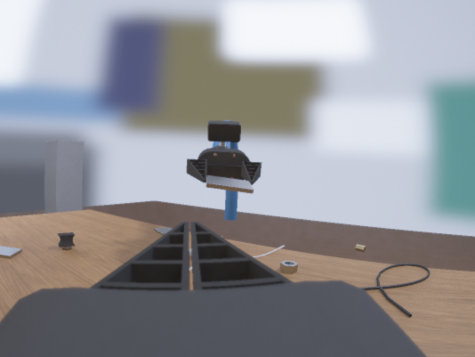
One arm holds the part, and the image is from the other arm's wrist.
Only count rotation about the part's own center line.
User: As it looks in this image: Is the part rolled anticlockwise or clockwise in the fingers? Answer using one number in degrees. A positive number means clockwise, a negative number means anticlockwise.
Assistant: +5
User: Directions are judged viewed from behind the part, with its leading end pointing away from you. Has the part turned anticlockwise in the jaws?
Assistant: yes
